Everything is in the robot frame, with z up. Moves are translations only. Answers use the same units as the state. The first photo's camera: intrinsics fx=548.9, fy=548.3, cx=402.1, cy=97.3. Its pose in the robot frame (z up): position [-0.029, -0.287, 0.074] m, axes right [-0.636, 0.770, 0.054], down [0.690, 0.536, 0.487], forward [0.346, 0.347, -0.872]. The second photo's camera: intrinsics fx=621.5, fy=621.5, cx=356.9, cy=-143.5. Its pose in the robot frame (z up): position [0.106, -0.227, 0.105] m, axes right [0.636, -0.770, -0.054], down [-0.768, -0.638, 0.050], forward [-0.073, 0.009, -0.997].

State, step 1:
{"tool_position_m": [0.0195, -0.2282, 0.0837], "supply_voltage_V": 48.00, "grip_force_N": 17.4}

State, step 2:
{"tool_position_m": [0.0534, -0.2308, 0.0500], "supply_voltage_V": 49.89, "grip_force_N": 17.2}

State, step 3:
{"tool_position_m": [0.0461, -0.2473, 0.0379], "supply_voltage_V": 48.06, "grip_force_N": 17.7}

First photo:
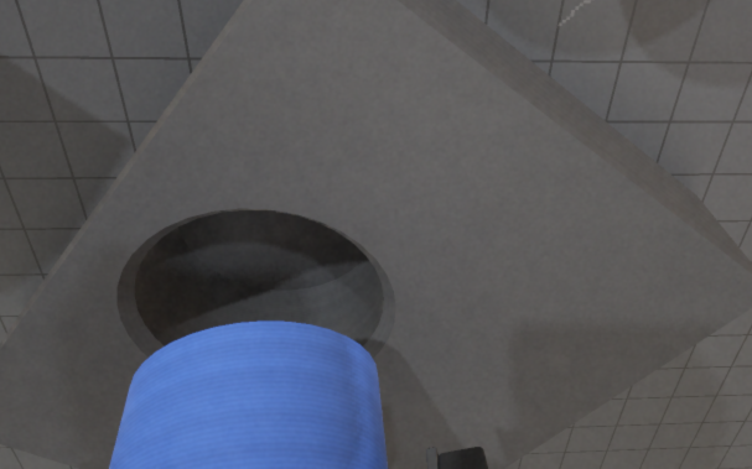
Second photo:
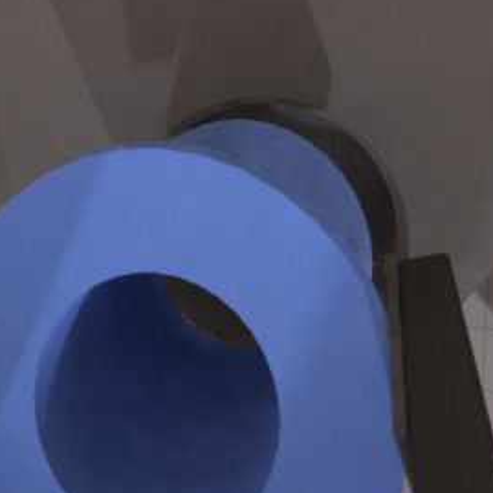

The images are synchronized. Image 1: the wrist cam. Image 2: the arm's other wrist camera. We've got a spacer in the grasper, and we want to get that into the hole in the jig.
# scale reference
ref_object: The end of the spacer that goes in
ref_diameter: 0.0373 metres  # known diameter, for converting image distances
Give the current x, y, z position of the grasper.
[0.0461, -0.2473, 0.0379]
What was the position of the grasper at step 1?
[0.0195, -0.2282, 0.0837]
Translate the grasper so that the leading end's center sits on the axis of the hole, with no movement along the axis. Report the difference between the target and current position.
[-0.0030, -0.0039, 0.0000]
